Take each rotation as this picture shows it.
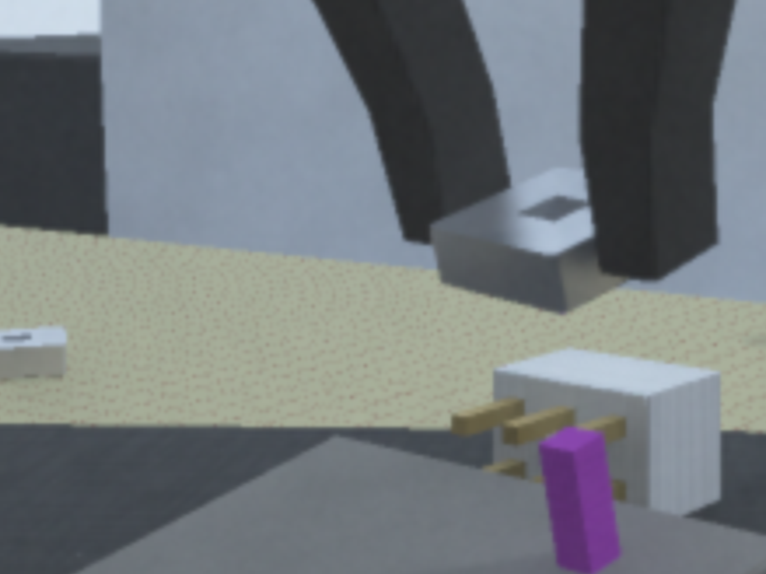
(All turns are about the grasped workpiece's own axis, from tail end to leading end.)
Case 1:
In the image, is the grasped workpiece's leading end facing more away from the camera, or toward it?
away

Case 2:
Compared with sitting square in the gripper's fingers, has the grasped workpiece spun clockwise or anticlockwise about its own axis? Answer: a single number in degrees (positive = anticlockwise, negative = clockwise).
-5
